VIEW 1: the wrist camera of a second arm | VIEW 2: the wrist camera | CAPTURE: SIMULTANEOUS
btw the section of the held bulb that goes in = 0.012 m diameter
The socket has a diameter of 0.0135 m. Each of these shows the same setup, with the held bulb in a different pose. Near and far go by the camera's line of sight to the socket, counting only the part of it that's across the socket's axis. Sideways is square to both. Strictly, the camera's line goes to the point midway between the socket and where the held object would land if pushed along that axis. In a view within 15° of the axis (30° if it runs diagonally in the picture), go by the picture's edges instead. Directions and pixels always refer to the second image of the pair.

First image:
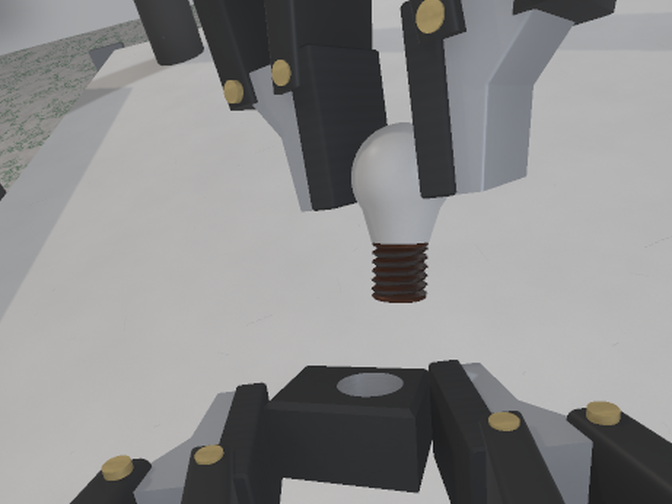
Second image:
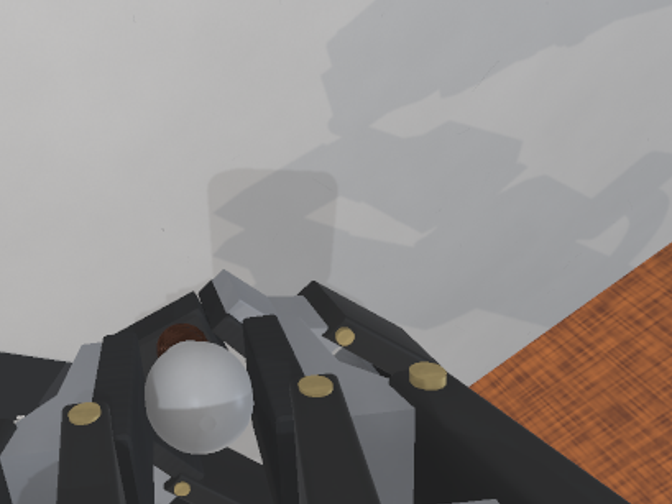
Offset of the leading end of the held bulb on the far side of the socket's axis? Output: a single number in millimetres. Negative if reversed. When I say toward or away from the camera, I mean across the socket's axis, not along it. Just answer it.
-12
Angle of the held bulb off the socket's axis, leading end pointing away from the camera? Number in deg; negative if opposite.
1
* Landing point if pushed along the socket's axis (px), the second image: x=177, y=322
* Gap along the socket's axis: 16 mm

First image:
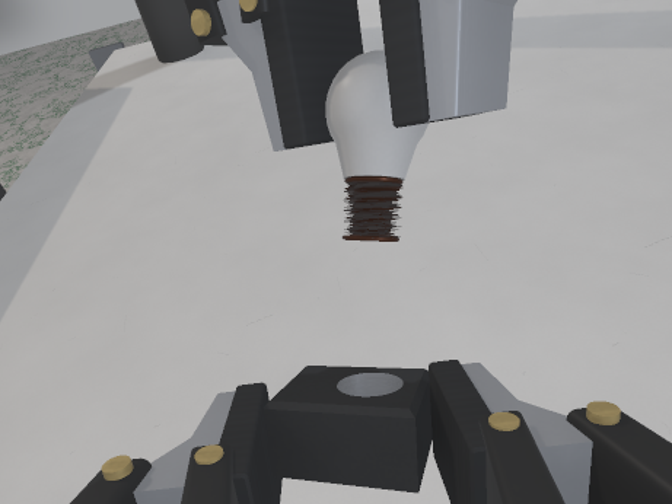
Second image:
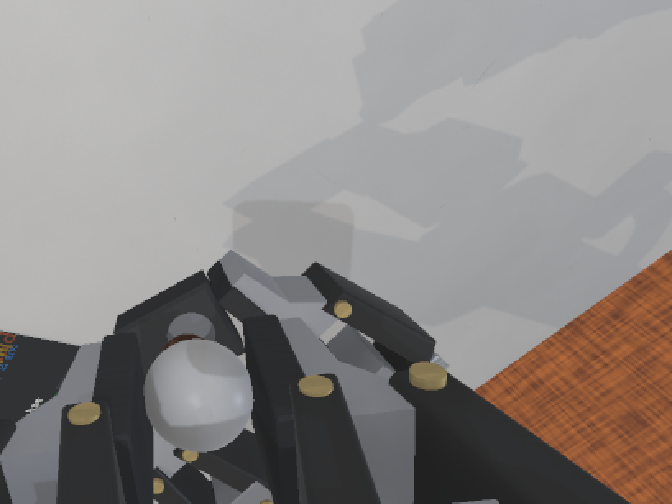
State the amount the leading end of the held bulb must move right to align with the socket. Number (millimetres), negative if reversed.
2
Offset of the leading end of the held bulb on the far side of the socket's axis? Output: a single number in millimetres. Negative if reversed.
-6
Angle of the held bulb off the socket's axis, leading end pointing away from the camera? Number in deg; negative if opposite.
7
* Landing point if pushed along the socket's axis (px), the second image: x=182, y=317
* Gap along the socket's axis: 28 mm

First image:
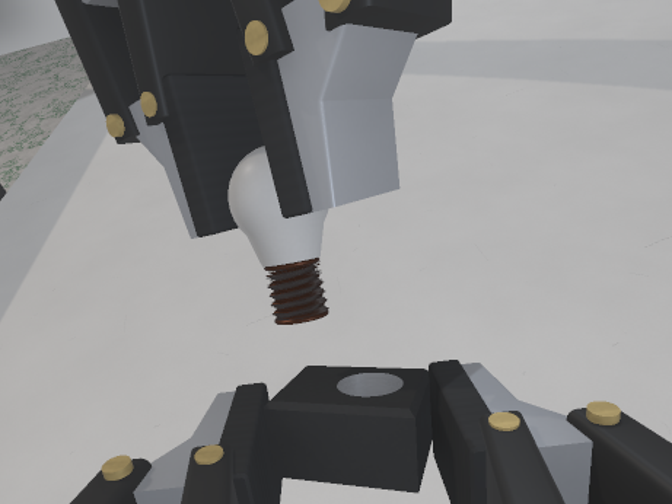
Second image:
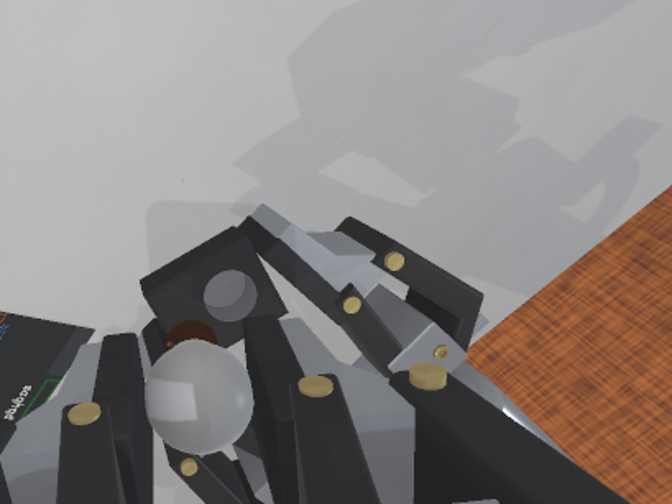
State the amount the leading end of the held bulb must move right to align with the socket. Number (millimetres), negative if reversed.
14
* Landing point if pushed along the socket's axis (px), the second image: x=182, y=322
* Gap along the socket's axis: 14 mm
